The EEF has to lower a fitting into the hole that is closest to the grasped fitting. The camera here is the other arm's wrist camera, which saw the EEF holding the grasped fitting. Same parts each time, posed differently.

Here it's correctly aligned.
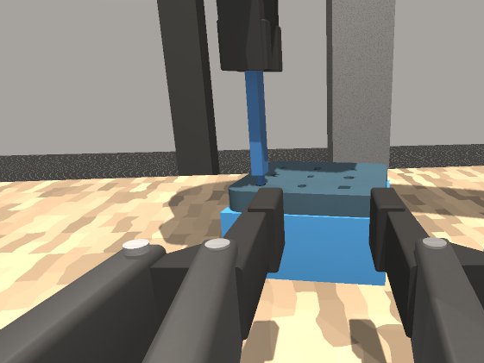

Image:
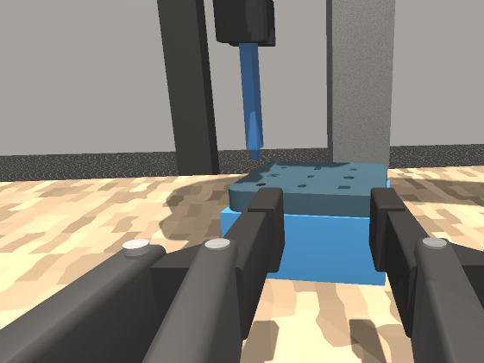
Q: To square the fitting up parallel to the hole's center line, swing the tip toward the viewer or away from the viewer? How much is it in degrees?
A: 0 degrees
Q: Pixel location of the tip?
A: (255, 159)
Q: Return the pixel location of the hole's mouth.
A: (260, 184)
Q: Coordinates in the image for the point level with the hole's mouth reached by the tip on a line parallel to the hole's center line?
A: (257, 182)
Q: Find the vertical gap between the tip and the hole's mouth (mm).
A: 11 mm

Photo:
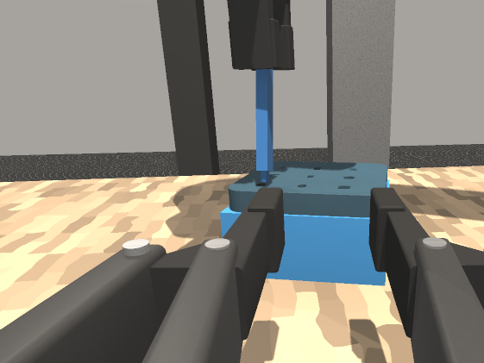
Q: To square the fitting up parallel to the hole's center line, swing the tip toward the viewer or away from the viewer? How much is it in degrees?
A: Away, 11 degrees
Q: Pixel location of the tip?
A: (264, 181)
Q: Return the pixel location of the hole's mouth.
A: (260, 184)
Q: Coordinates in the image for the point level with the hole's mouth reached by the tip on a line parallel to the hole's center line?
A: (265, 186)
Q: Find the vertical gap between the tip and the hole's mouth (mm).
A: 2 mm

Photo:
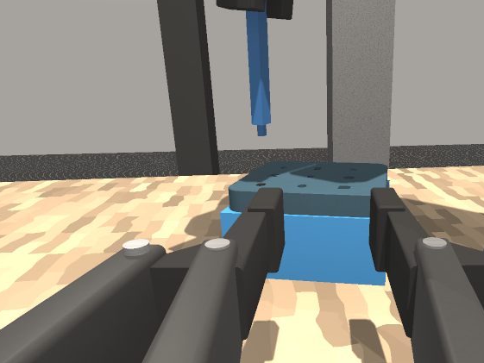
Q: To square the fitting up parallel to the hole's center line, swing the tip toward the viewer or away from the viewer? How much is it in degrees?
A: Toward, 2 degrees
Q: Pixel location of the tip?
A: (262, 135)
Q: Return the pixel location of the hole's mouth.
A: (260, 184)
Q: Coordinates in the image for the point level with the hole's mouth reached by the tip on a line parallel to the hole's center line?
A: (264, 183)
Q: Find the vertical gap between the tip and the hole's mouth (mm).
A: 22 mm

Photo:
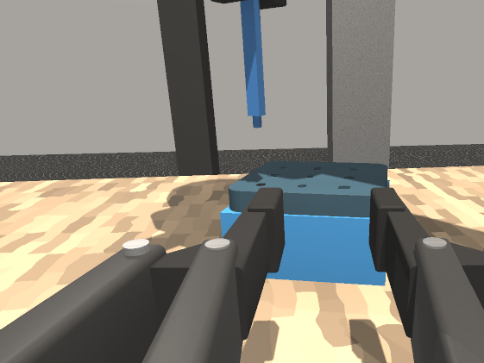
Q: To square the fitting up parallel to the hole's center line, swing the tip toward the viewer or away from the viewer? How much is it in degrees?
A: 0 degrees
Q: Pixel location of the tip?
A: (257, 127)
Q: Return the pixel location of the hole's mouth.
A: (260, 184)
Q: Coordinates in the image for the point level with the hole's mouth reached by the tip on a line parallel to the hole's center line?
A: (261, 184)
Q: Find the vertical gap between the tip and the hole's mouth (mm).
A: 25 mm
